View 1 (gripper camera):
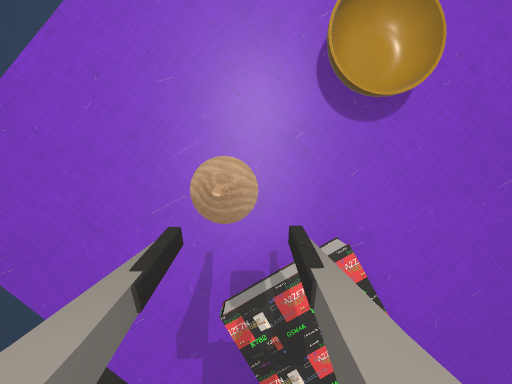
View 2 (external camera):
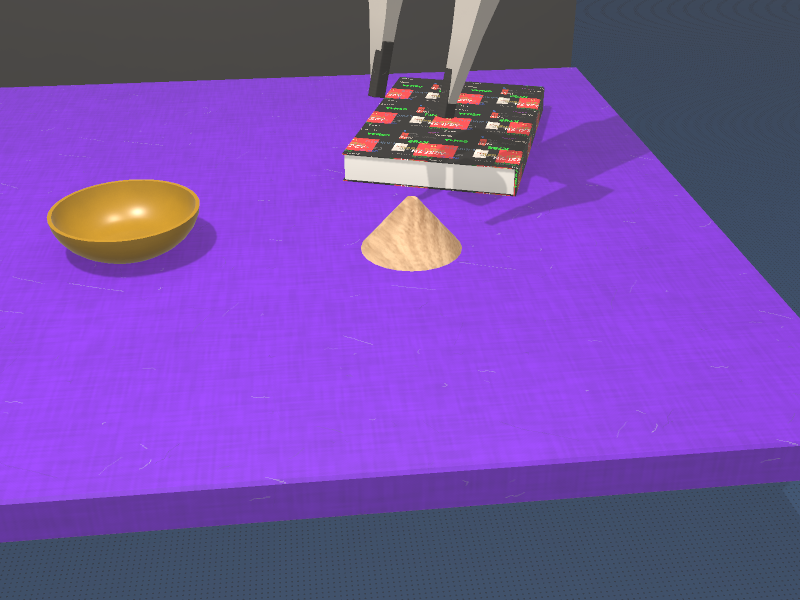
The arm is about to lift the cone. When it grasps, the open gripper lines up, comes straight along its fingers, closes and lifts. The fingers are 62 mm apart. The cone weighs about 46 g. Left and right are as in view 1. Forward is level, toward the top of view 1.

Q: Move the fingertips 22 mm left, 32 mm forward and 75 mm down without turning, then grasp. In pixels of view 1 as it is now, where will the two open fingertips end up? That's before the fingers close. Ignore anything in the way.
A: (188, 182) and (251, 181)

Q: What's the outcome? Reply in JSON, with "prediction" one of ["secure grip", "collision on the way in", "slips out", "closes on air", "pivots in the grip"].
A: {"prediction": "slips out"}

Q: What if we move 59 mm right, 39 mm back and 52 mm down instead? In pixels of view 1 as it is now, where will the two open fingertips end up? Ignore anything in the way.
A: (273, 262) and (342, 260)

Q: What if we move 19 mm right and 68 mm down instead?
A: (229, 215) and (293, 214)

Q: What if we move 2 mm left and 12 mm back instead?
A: (180, 256) and (285, 254)

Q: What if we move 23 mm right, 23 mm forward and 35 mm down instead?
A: (230, 194) and (309, 193)

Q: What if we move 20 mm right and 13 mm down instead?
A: (221, 230) and (314, 228)

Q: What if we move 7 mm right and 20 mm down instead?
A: (204, 227) and (292, 226)
